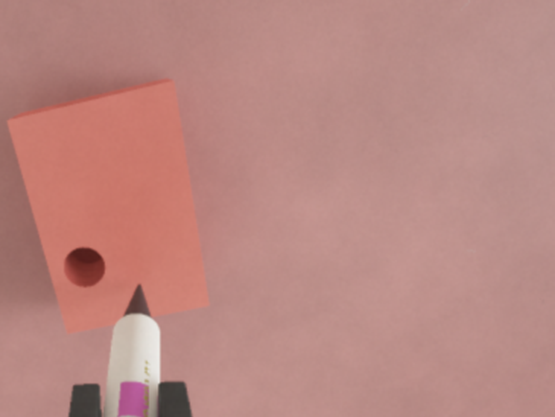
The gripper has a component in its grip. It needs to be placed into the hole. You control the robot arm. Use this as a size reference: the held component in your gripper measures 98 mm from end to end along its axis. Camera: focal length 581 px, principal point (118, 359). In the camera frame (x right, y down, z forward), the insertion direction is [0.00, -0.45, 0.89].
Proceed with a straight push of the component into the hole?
Not yet. Tilt the component's back end 3 degrees right and 8 degrees to the near side, pivoting on its leading end. Move the component 22 mm left and 6 mm to the near side. Then push it straight in.
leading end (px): (139, 285)
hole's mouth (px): (84, 267)
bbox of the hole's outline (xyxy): [63, 247, 105, 287]
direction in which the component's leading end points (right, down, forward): [0.06, -0.57, 0.82]
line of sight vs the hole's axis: 18 degrees
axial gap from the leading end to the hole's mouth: 2 mm
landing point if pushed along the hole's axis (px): (139, 283)
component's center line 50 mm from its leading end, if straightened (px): (144, 339)
